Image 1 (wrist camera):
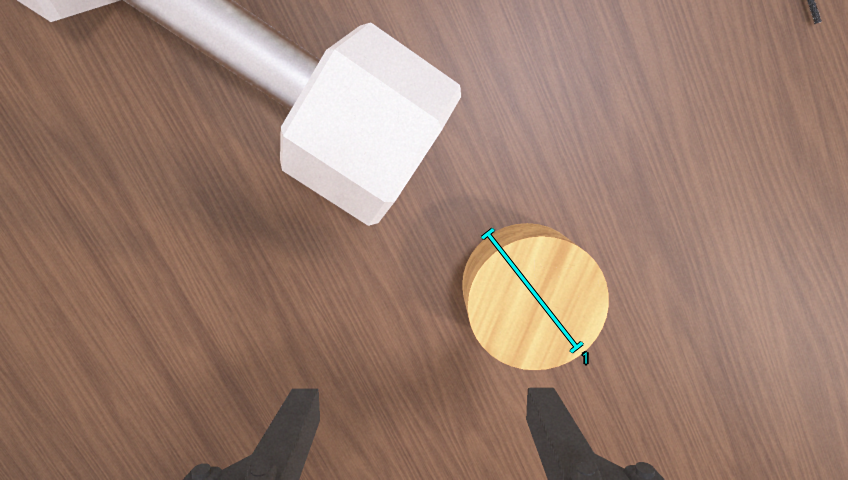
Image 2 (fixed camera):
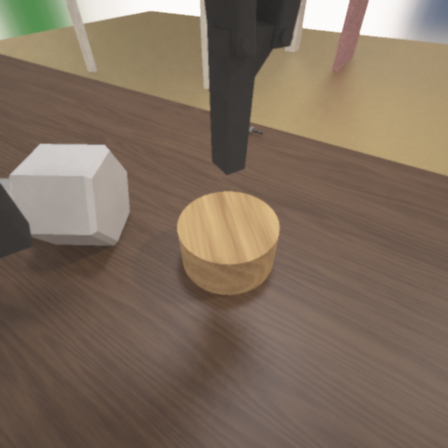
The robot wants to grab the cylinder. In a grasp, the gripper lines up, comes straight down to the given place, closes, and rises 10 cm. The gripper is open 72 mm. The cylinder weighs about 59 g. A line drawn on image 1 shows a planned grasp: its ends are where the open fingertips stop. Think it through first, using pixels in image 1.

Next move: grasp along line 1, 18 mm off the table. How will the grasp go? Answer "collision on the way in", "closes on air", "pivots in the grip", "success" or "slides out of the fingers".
Open fingertips: [487, 233] and [576, 347]
Way in: clear.
The fingers overlap it by 13 mm from their tips.
Width at the pads: 62 mm
Once gripped, the pads press on it head-on.
Weight: about 59 g
Center of mass: [530, 294], 1 mm horizontally from the middle of where it's gripped
The pads can hold that.
Answer: success
